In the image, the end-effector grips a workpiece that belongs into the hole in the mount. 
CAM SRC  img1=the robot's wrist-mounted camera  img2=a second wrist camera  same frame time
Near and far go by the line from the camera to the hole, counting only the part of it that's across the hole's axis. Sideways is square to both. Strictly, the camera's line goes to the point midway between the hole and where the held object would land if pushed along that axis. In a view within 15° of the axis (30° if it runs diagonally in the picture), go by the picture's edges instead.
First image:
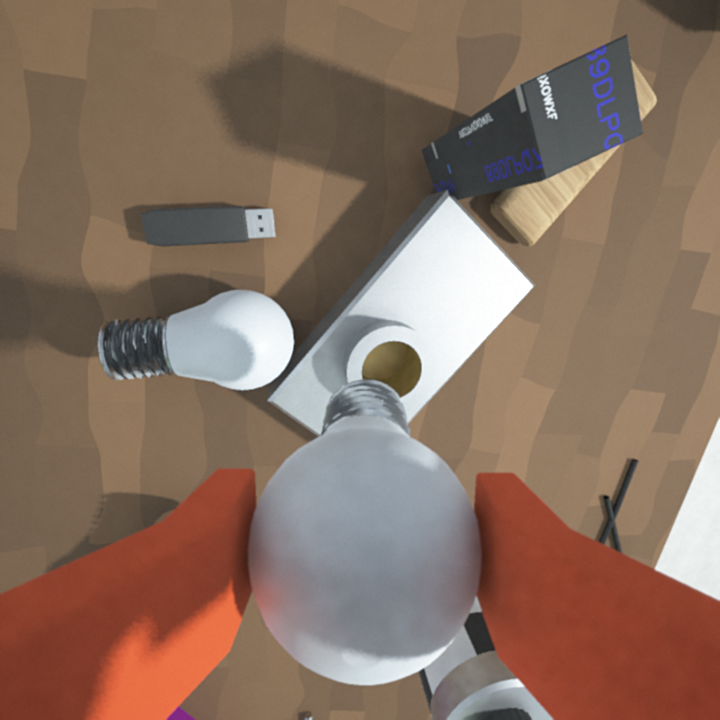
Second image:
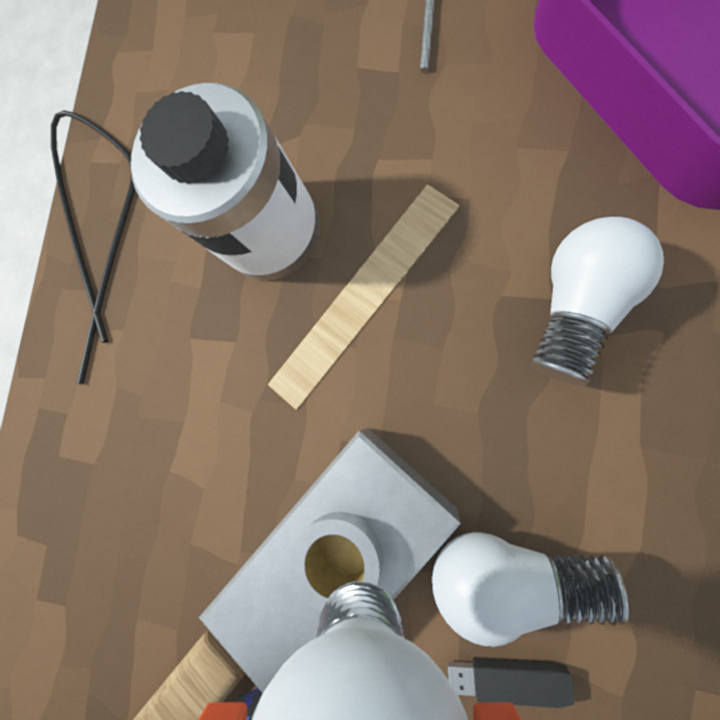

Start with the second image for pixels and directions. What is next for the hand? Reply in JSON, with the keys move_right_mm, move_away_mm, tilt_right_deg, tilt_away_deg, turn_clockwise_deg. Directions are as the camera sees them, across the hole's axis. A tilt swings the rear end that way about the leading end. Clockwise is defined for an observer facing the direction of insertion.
{"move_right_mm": -16.9, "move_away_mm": 8.5, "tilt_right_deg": -8, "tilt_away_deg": 6, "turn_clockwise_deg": 0}
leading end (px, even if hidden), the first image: (365, 414)
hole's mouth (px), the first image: (392, 370)
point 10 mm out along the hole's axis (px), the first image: (398, 378)
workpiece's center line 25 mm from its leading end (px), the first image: (365, 458)
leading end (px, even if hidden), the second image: (359, 622)
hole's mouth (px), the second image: (334, 566)
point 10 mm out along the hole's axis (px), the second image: (328, 576)
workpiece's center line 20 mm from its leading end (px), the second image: (359, 659)
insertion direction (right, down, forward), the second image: [0.18, 0.11, 0.98]
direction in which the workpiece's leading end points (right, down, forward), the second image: [0.00, 0.15, 0.99]
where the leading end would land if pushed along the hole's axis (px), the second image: (378, 569)
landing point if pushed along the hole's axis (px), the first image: (348, 373)
